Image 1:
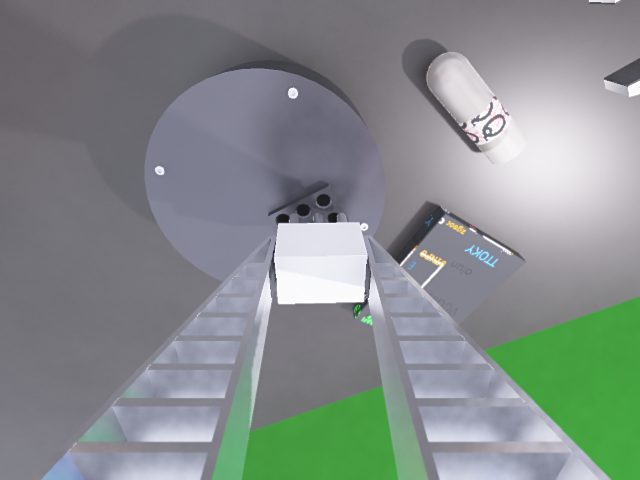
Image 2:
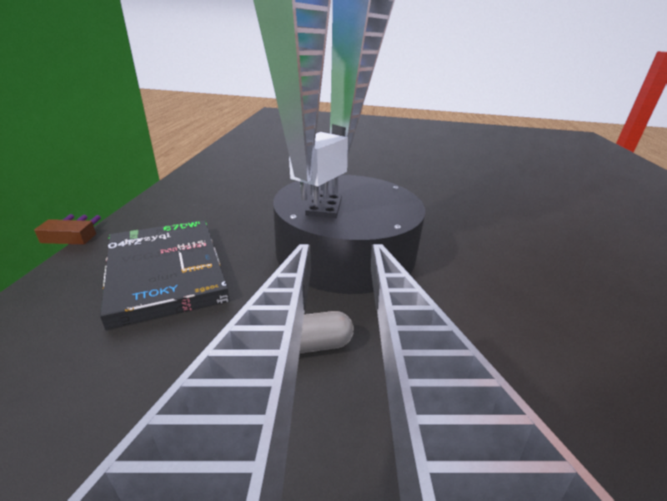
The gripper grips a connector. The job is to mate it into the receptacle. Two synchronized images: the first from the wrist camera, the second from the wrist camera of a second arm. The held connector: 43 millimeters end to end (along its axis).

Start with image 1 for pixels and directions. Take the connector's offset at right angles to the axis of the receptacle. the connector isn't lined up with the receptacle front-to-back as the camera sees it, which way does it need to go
forward, toward the camera
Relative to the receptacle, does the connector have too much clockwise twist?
Yes.
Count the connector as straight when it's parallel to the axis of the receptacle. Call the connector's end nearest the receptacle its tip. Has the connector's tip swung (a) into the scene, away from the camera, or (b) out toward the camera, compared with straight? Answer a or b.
b
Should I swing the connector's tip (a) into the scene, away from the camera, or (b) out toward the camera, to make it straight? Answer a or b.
a
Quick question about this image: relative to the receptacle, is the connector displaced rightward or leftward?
It's displaced rightward.
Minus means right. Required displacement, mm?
4.8 mm
